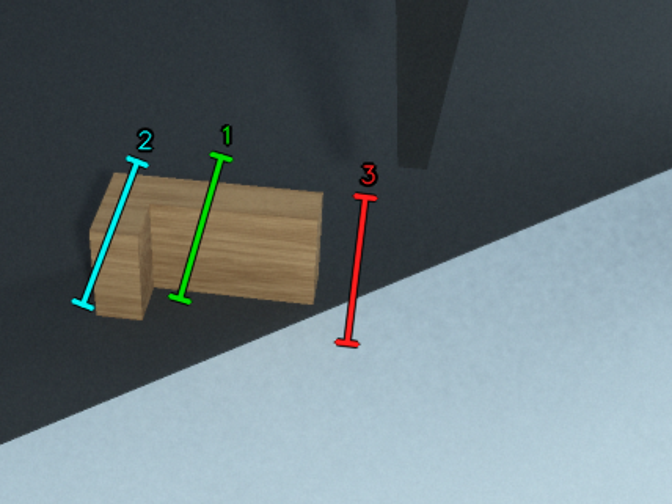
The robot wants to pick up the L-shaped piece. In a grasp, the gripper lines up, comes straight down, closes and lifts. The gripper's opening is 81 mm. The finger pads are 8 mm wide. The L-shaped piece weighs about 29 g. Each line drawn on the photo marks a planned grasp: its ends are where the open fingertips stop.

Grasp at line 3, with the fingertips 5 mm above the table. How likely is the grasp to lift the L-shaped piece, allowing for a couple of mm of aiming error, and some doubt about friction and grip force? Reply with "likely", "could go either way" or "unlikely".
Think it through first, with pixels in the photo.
Open fingertips: [347, 343] and [365, 197]
Way in: clear.
Between the pads: nothing. They close 9 mm to the side of it.
Answer: unlikely
